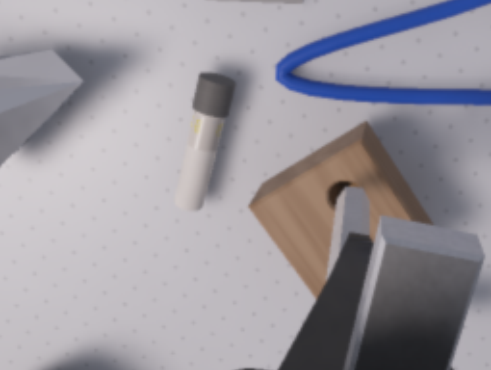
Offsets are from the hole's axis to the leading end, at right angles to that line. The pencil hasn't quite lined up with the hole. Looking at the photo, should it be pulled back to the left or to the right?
It should be pulled back to the left.

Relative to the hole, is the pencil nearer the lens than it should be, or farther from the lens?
Nearer

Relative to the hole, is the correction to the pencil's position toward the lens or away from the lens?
Away from the lens

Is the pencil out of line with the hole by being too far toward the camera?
Yes

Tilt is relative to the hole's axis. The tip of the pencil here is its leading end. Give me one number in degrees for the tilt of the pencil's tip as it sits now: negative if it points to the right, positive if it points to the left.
+3.0°

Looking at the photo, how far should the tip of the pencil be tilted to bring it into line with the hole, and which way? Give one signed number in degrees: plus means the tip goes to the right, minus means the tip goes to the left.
3.0°
